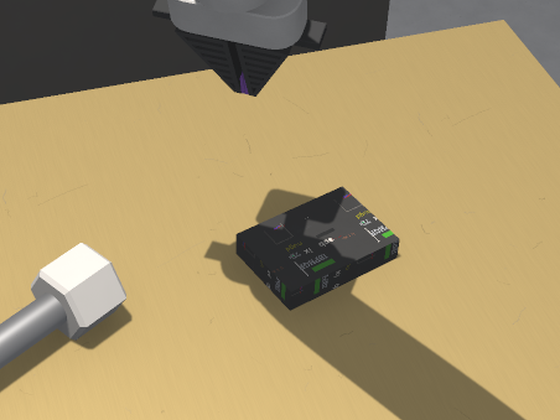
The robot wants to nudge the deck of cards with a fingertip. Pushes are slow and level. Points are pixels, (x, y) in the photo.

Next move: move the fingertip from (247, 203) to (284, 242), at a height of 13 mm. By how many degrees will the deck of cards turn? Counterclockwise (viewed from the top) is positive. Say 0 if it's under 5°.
22
